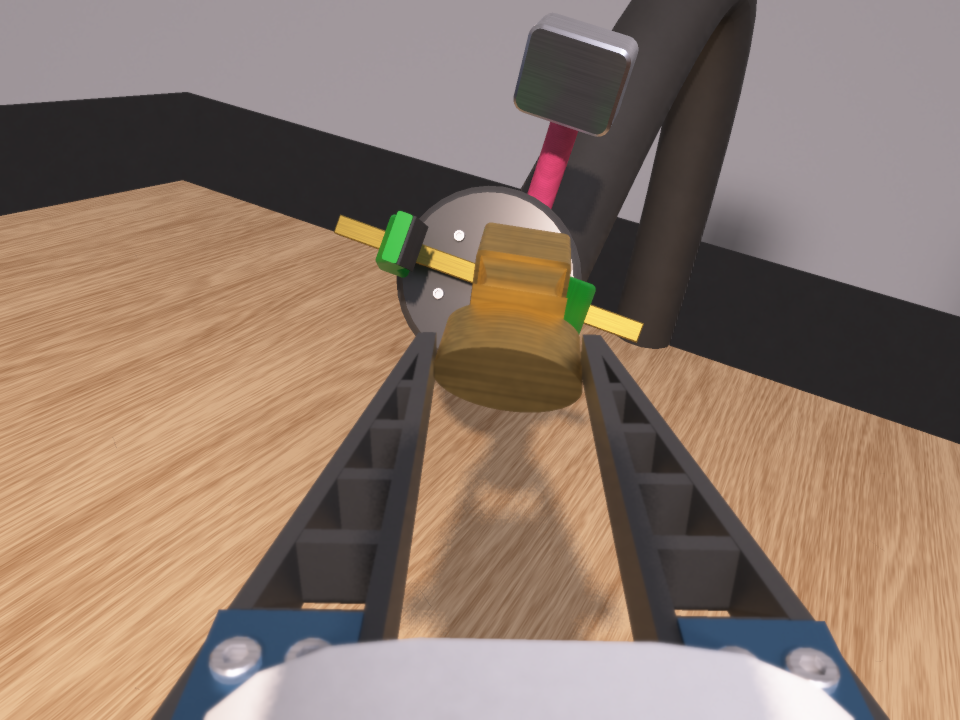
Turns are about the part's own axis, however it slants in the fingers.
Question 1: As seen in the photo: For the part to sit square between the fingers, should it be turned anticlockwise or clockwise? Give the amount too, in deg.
Anticlockwise, 7°
